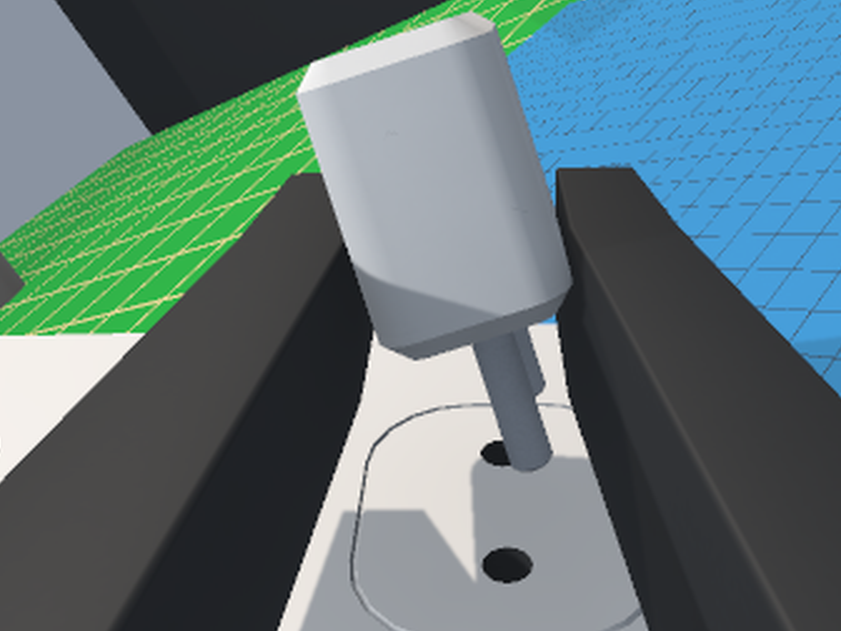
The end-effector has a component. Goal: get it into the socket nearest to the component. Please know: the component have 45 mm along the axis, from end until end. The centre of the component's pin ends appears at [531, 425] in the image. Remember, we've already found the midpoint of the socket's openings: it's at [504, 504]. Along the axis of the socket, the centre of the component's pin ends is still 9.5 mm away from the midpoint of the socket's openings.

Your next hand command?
Swing the component's back end 17° right and 11° toward the camera, pivoting on its leading end. Shift the component 3.1 mm left and 0.6 mm toward the camera. Then guide it straight in.

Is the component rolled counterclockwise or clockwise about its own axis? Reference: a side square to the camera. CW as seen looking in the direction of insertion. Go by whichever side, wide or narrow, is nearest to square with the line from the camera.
clockwise
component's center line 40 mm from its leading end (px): [417, 77]
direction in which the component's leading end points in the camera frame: [0.31, 0.95, 0.06]
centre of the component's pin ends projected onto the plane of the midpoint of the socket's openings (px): [532, 500]
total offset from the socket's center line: 3.1 mm
